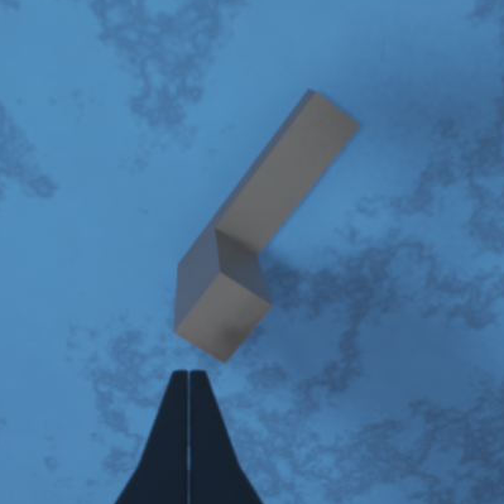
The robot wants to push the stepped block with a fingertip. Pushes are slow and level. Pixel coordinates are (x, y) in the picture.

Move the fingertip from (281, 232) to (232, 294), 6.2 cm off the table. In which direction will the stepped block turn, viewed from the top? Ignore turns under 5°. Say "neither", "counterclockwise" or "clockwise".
neither
